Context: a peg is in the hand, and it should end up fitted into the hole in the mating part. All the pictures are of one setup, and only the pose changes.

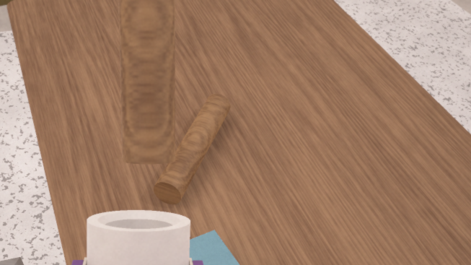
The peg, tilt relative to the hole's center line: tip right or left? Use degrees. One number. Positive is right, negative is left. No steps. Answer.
+2
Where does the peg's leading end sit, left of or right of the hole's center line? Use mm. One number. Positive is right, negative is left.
+3
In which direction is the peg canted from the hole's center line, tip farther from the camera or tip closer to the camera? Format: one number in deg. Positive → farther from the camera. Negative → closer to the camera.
+2
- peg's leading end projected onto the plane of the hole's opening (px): (147, 210)

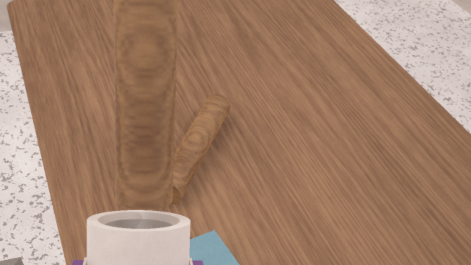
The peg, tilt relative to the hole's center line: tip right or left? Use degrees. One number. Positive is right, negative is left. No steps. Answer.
0
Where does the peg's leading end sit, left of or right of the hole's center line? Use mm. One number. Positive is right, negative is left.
+1
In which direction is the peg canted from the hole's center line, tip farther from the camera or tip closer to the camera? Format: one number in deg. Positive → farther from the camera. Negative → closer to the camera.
+10
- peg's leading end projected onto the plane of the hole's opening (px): (143, 218)

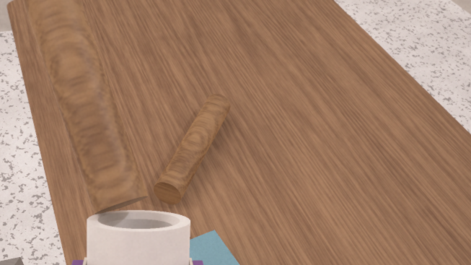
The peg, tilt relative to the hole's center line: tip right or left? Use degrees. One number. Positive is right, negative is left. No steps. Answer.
+19
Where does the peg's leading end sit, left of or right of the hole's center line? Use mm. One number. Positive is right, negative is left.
-5
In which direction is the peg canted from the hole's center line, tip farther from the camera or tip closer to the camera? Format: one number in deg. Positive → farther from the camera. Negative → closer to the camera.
-15
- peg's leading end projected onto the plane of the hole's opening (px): (121, 217)

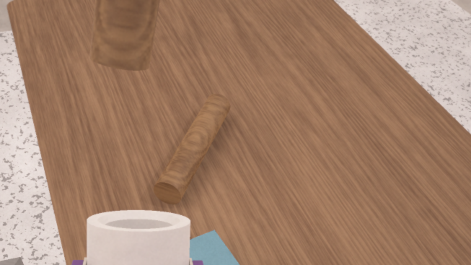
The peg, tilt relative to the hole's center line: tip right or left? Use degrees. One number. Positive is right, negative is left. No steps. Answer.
-7
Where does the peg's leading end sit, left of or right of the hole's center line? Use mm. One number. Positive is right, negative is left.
-6
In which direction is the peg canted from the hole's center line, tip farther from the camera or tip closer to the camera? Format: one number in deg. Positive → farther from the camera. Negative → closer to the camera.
+18
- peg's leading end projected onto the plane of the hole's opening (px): (118, 218)

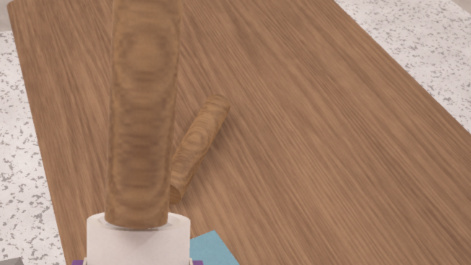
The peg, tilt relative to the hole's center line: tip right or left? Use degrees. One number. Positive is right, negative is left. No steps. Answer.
-2
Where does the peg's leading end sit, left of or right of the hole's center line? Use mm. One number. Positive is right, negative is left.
-1
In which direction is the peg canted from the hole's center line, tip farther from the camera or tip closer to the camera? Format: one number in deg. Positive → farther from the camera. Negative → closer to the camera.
+5
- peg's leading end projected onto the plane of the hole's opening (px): (136, 229)

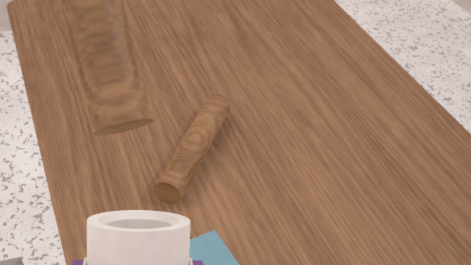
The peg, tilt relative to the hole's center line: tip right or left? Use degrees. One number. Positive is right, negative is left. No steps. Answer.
+15
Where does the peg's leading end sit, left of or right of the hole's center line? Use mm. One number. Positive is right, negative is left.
-5
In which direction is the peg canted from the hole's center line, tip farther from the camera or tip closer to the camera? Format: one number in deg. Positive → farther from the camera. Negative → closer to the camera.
-10
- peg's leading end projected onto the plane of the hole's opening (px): (122, 223)

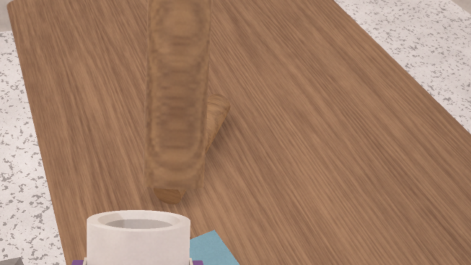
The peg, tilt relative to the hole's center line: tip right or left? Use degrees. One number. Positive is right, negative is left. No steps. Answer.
-1
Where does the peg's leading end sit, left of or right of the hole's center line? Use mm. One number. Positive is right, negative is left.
+9
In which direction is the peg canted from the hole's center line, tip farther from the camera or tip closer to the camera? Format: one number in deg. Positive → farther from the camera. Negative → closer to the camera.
-1
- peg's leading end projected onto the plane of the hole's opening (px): (171, 226)

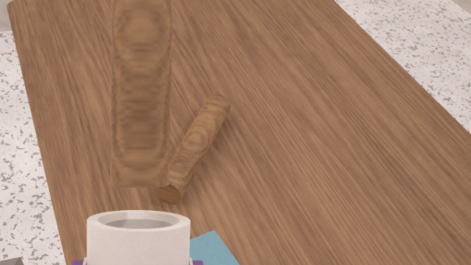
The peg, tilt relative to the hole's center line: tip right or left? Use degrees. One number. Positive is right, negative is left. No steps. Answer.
0
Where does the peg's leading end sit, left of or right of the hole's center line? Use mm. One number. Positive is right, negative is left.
0
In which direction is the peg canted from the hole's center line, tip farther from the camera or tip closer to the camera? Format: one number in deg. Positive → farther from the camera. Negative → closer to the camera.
0
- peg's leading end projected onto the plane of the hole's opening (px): (139, 219)
